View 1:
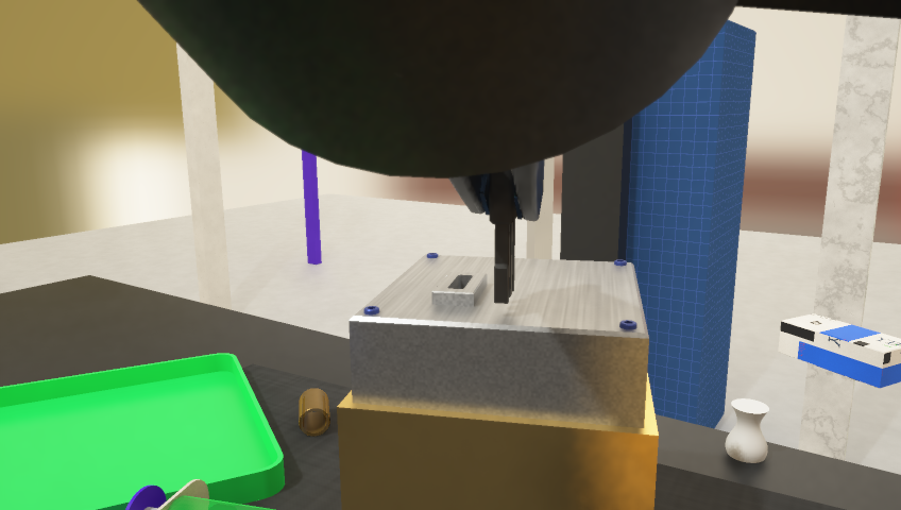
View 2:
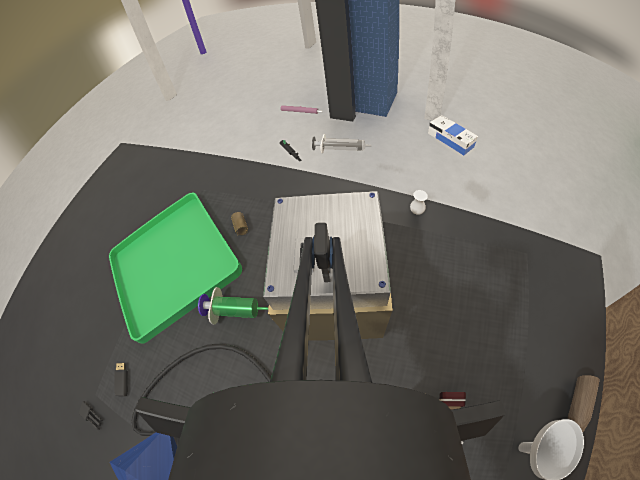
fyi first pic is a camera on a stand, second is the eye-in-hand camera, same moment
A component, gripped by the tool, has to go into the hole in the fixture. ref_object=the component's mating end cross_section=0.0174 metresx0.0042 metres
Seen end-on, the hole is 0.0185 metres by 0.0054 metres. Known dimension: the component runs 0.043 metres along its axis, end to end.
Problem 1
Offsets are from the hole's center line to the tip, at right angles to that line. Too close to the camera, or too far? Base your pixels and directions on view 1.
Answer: Too close.

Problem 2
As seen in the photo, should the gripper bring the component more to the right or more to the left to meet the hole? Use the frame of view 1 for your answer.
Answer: It should bring it more to the left.

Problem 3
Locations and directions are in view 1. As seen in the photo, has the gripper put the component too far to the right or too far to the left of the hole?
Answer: It has put it too far to the right.
